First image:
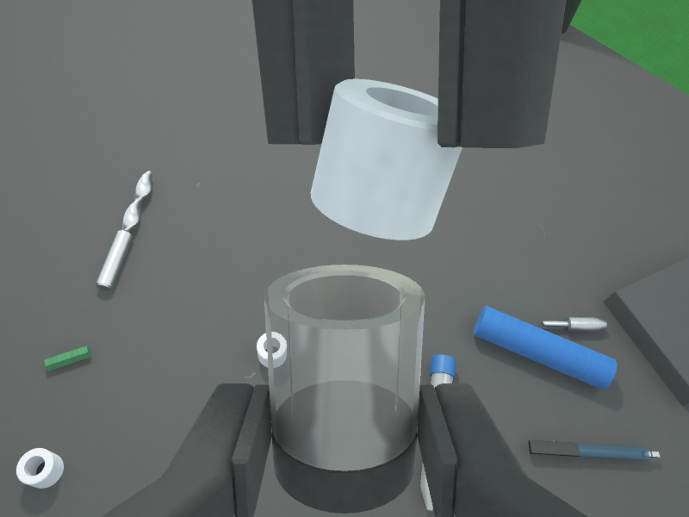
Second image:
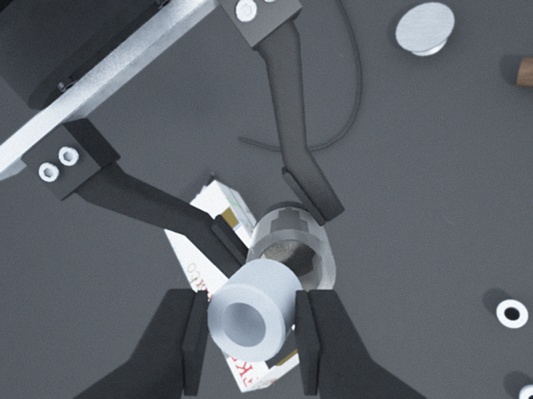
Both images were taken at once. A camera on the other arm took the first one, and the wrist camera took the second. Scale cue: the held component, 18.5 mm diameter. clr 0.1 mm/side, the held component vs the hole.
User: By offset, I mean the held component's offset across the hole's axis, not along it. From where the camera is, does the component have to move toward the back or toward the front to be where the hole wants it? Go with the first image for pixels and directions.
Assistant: back
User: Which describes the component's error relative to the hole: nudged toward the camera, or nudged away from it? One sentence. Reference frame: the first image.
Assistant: It's nudged toward the camera.
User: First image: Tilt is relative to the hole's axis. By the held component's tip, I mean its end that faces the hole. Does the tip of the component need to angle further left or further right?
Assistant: Further right
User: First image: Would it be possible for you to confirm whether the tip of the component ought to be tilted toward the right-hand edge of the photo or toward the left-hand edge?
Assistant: It ought to be tilted toward the right-hand edge.
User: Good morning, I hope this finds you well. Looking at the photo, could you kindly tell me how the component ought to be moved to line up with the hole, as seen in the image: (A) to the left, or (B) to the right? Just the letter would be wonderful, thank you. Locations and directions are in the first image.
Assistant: A
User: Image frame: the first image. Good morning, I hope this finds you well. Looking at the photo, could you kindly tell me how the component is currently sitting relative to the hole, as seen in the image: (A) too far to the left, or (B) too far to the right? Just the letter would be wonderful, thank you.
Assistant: B
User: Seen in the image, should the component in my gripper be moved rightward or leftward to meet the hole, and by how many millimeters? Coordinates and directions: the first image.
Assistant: Leftward, 4 mm
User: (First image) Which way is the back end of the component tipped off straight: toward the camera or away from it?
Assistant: The back end is tipped toward the camera.
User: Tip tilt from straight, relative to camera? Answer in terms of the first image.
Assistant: 10° away from the camera.
